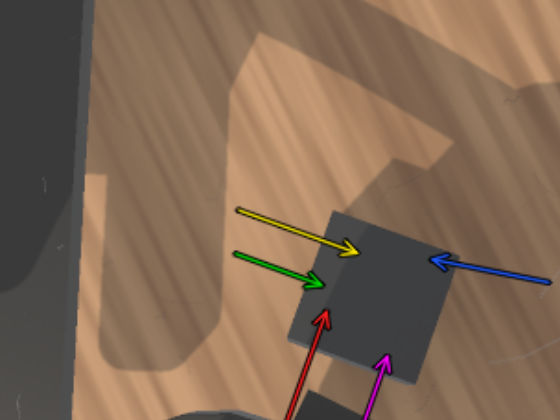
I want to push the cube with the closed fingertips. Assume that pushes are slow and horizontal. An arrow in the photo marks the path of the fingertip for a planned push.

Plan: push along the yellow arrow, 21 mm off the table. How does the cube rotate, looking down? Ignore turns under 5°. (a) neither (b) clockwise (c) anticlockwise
b

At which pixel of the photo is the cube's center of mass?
(370, 300)

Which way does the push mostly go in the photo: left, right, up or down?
right

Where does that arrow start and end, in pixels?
From (238, 210) to (356, 253)
